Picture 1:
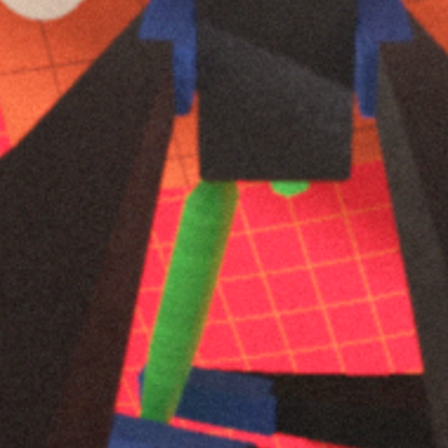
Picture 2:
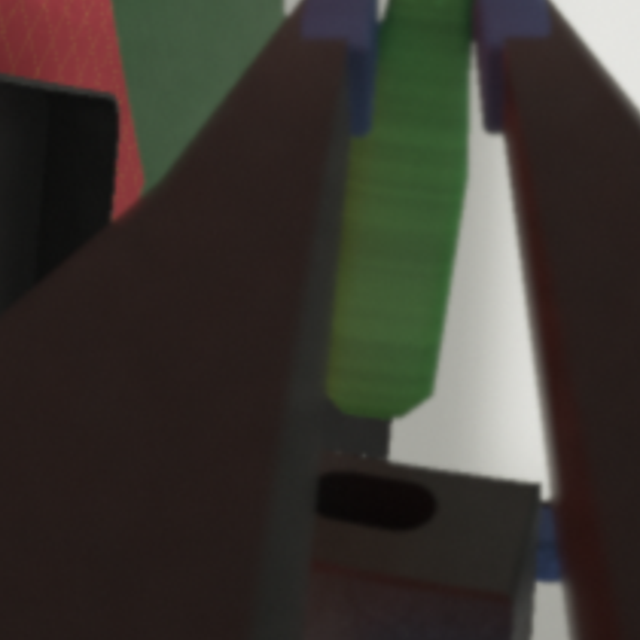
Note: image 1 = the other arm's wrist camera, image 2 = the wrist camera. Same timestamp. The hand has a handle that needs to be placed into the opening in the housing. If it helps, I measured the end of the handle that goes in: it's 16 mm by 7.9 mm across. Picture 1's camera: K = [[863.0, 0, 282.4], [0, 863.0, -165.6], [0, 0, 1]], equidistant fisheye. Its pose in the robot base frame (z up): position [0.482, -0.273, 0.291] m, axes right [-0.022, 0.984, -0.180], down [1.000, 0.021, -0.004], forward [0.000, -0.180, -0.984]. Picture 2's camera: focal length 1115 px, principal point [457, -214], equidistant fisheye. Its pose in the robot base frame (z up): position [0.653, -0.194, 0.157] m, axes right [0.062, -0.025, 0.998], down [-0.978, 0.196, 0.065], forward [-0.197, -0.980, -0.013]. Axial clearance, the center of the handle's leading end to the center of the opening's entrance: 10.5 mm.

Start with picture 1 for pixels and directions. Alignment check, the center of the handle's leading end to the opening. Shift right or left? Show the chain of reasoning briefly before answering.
Leading end at [218, 177], opening at [262, 129]
Gap along the axis ≈ 10.5 mm
Pushed straight in, it lands at [217, 125]
Its miss has a component of 45.3 px left
Scale that way ≈ 5.72 px/mm
Offset = 45.3 / 5.72 = 7.9 mm
So: Right
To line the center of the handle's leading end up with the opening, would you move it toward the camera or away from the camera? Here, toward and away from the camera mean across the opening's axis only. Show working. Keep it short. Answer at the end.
Picture 1: leading end at [218, 177], opening at [262, 129]
Picture 2: leading end at [372, 408], opening at [371, 500]
Let g be the gap along the axis, d the offset away from picture 1's camera, and s the offset to the right in picture 1
s ≈ -7.9 mm
In picture 1 it looks 9.0 mm out along the axis: 0.92 g - 0.39 d - 0.01 s = 9.0
In picture 2 it looks 1.0 mm across the axis (right is positive): -0.93 d - 0.36 s = 1.0
Solving: g = 10.5 mm, d = 2.0 mm
So: Toward
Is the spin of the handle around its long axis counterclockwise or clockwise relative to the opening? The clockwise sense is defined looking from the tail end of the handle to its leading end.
Counterclockwise
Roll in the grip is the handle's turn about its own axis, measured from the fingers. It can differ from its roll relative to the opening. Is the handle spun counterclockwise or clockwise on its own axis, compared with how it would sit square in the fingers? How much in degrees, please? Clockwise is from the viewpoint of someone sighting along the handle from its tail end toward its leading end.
Counterclockwise, 1 degree
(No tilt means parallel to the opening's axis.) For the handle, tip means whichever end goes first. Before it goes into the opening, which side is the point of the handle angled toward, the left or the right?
It's angled toward the right.
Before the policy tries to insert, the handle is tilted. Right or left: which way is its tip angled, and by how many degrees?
Right, 14 degrees
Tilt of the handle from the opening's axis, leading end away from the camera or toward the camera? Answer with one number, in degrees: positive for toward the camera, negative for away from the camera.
-5
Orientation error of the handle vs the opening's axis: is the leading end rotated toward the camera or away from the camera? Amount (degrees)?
Away, 5 degrees
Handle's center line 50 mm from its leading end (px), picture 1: [162, 393]
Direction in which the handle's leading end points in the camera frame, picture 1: [0.24, -0.97, 0.04]
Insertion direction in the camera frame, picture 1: [0.01, -1.00, -0.06]
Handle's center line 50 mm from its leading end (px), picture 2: [421, 66]
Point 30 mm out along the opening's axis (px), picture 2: [360, 339]
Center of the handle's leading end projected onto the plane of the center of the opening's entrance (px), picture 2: [375, 460]
